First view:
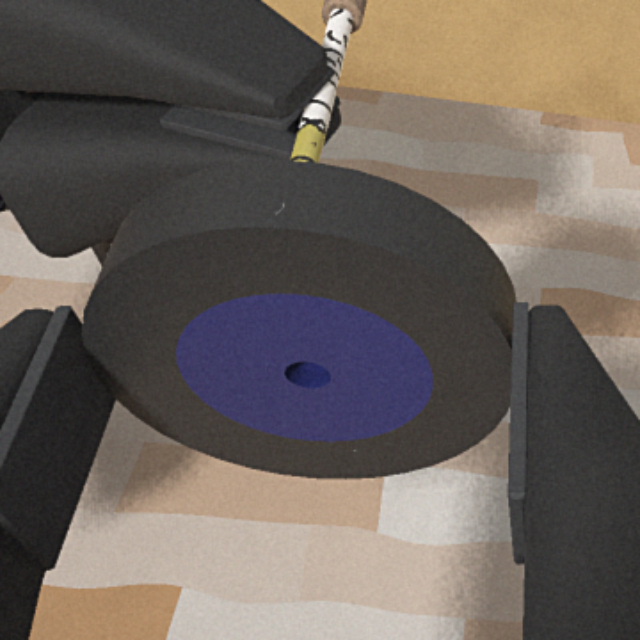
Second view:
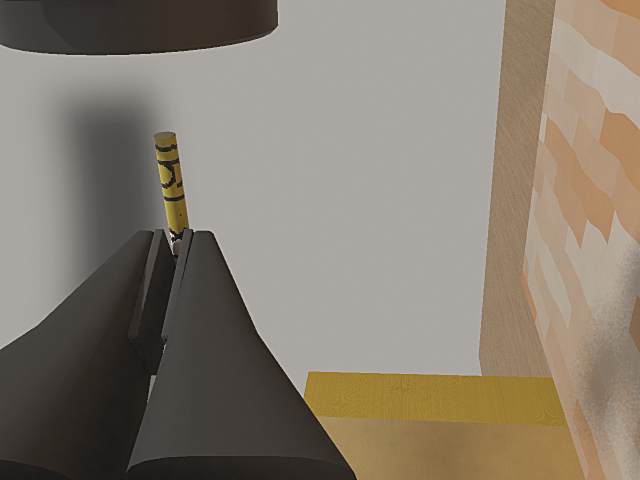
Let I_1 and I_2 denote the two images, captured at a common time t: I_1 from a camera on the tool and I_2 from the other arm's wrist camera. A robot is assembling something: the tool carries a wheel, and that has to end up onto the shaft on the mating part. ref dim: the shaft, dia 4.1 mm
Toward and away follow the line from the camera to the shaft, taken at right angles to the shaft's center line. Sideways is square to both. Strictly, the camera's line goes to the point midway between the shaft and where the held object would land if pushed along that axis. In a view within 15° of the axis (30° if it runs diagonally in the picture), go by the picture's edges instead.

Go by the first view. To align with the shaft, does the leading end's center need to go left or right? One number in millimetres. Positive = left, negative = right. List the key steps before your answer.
Leading end at (322, 305), shaft at (287, 226)
Gap along the axis ≈ 17.2 mm
Pushed straight on, it lands at (341, 210)
Its miss has a component of 48.7 px right
Scale that way ≈ 7.49 px/mm
Offset = 48.7 / 7.49 = 6.5 mm
So: 6.5

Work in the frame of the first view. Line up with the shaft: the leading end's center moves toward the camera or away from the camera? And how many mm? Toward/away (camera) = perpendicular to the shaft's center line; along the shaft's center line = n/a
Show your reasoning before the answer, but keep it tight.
The first view: leading end at (322, 305), shaft at (287, 226)
The second view: leading end at (144, 30), shaft at (164, 135)
Let g be the gap along the axis, d the offset away from the first view's camera, and s the offset to the right in the first view
s ≈ 6.5 mm
In the first view it looks 8.5 mm out along the axis: 0.73 g + 0.68 d - 0.02 s = 8.5
In the second view it looks 19.1 mm out along the axis: 0.95 g - 0.19 d + 0.24 s = 19.1
Solving: g = 17.3 mm, d = -5.9 mm
So: 5.9 mm away

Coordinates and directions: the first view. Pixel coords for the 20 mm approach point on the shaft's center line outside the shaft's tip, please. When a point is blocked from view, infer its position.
(259, 339)

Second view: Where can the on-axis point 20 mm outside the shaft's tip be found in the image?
(146, 20)

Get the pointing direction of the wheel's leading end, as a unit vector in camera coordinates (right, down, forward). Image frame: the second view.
[0.00, 0.86, 0.50]

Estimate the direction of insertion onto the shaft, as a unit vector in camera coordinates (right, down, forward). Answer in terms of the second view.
[0.00, 0.86, 0.51]

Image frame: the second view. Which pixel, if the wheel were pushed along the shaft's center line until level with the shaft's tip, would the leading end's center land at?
(159, 121)
